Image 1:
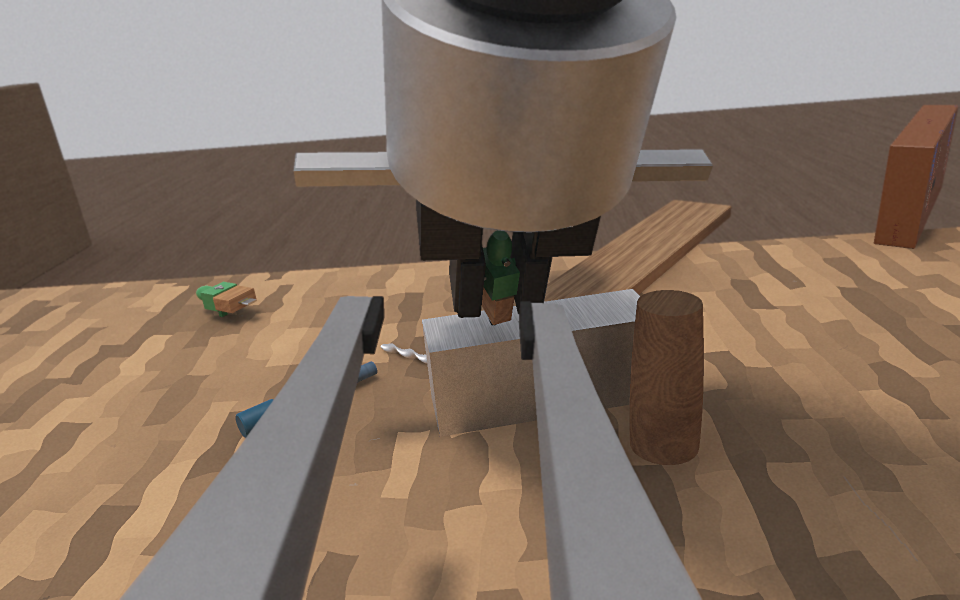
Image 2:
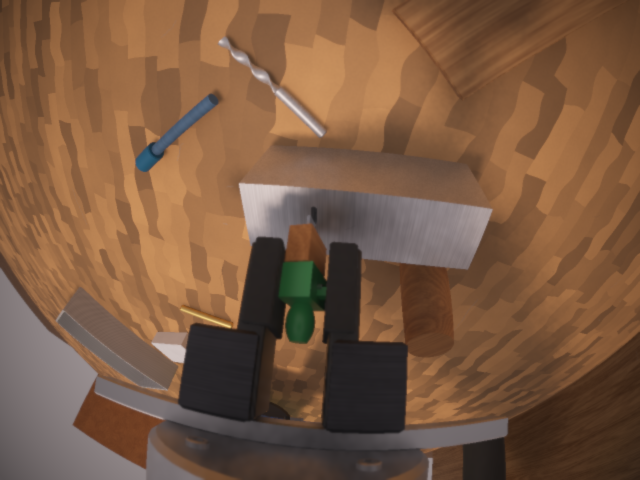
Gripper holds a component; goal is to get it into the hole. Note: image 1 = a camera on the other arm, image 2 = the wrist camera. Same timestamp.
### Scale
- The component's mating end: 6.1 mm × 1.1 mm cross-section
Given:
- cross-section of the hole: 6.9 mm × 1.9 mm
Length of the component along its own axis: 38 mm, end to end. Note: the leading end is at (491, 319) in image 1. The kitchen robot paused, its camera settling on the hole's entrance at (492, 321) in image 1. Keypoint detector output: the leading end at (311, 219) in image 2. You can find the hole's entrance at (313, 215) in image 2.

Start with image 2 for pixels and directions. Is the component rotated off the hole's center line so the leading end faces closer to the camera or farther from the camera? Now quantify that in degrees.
Closer, 20°

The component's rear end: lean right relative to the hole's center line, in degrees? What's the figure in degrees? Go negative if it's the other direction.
+10

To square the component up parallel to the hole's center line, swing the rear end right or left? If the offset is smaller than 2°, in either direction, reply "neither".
Left

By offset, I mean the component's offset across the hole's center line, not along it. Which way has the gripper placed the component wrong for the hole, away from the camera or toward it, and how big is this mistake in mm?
Away from the camera, 1.0 mm.

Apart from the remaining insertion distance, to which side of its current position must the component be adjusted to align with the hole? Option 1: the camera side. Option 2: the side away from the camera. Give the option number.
1

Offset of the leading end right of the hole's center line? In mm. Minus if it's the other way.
-0.3

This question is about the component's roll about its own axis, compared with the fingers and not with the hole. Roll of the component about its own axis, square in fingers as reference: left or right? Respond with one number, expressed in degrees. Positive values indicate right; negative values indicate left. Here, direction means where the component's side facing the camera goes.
-16

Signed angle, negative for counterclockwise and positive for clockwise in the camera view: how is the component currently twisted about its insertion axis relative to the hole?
-13°
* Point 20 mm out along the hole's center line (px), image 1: (488, 268)
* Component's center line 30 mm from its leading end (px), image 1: (498, 254)
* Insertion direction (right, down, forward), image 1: [0.08, 0.91, 0.40]
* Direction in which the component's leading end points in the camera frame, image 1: [-0.07, 0.71, 0.70]
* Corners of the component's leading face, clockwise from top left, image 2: (306, 215), (310, 214), (315, 224), (312, 224)
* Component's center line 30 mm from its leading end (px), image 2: (301, 313)
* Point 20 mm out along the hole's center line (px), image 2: (299, 258)
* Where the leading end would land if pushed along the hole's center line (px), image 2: (312, 217)
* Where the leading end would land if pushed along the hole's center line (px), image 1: (491, 322)

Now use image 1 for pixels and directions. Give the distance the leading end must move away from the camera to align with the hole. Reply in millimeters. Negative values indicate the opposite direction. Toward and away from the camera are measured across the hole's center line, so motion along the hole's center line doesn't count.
+0.9

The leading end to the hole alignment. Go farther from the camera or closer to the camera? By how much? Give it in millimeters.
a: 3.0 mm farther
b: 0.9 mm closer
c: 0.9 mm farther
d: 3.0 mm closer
c
